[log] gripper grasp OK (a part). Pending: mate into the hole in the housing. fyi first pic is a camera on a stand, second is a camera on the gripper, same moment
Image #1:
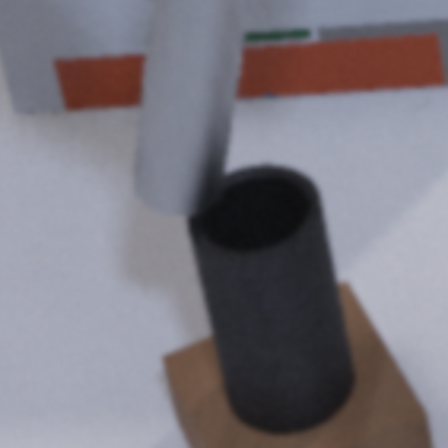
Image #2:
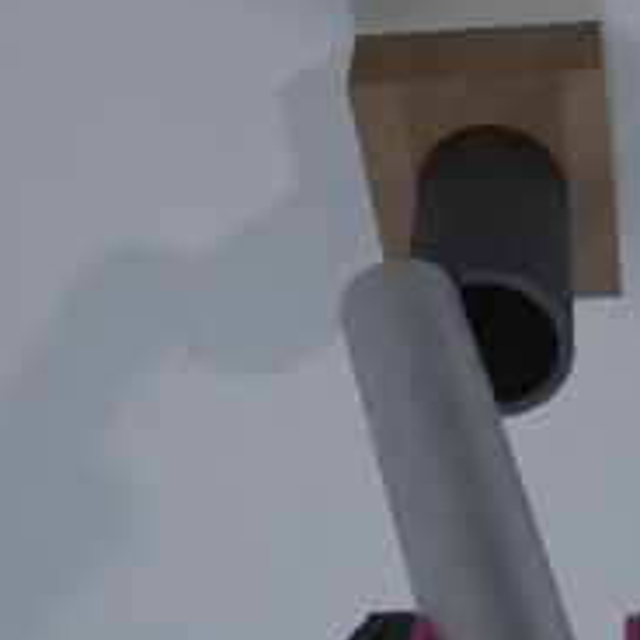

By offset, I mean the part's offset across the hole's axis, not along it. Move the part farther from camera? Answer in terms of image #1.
No

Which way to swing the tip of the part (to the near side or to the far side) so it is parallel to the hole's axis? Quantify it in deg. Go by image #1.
7° to the near side

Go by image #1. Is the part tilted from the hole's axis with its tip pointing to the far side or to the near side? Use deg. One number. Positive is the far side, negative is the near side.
+7

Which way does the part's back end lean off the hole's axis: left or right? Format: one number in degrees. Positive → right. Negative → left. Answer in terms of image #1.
+14

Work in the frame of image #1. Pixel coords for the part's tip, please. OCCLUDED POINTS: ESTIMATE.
[178, 182]

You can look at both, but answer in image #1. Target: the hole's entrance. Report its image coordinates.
[254, 211]

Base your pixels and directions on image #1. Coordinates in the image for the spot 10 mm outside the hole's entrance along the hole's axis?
[240, 144]

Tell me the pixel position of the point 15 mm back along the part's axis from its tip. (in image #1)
[190, 87]

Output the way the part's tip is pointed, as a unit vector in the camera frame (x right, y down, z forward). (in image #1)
[-0.13, 0.83, 0.54]

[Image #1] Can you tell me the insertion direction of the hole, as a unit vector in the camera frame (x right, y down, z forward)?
[0.13, 0.87, 0.48]

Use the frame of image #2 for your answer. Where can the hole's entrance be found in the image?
[488, 346]

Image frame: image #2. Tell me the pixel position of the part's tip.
[400, 309]

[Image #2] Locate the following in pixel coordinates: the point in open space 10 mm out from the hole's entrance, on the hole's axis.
[486, 411]

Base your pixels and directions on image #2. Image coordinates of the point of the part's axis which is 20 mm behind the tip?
[449, 471]

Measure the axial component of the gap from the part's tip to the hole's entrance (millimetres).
2.7

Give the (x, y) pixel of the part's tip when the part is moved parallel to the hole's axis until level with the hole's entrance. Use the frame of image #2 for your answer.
[402, 292]

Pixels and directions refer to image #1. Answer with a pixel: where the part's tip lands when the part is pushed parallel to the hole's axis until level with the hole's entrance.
[182, 200]
